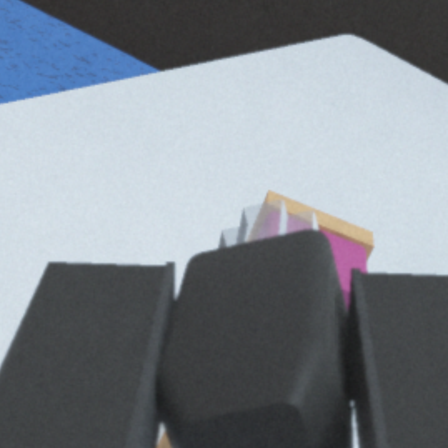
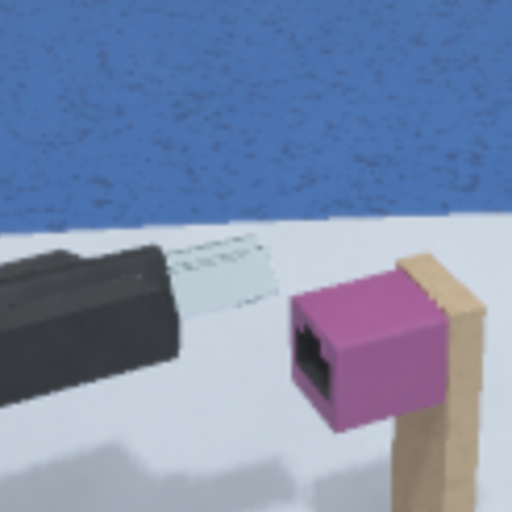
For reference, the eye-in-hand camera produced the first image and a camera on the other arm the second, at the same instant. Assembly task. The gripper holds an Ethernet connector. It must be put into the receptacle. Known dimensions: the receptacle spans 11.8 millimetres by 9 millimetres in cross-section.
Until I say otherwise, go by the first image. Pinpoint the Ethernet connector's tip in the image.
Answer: (274, 243)

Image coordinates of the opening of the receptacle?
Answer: (297, 326)

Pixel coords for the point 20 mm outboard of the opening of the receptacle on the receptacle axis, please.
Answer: (294, 405)

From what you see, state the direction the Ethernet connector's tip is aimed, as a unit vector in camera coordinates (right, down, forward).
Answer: [0.01, -0.46, 0.89]

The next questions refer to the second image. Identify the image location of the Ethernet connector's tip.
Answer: (261, 274)

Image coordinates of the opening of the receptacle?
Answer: (312, 364)

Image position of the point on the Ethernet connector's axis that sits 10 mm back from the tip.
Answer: (193, 289)

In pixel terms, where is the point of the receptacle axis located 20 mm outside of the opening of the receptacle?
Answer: (179, 402)

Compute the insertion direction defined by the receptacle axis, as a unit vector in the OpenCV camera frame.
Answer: [0.87, -0.29, 0.40]

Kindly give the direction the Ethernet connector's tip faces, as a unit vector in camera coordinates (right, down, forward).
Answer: [0.88, -0.26, 0.41]

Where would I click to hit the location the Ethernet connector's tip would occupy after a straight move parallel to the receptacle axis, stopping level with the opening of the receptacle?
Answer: (288, 267)

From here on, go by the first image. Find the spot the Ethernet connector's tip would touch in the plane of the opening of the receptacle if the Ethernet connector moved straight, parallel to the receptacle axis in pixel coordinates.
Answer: (275, 230)

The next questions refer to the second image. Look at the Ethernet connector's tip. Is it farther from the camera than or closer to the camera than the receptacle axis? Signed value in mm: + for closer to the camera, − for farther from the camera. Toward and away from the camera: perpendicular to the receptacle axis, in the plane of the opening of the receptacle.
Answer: 0.2

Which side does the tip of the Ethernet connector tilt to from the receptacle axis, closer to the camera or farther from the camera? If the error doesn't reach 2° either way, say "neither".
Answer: neither

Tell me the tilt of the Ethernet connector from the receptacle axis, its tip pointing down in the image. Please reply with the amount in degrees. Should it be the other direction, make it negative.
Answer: 2

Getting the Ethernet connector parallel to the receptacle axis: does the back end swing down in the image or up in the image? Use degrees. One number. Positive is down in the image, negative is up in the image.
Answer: 2

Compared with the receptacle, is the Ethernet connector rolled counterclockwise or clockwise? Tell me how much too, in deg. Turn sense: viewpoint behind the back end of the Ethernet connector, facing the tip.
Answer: Counterclockwise, 37°
